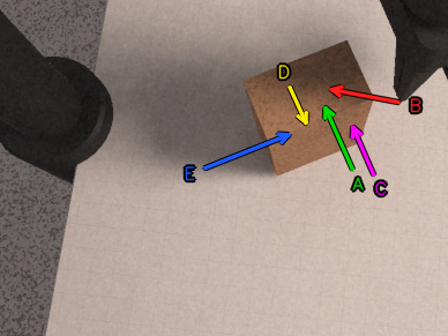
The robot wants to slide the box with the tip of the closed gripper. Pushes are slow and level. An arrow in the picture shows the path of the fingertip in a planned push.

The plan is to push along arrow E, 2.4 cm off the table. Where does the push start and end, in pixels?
From [204, 168] to [288, 134]

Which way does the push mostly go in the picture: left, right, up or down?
right

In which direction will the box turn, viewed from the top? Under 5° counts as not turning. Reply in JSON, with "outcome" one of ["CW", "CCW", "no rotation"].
{"outcome": "no rotation"}
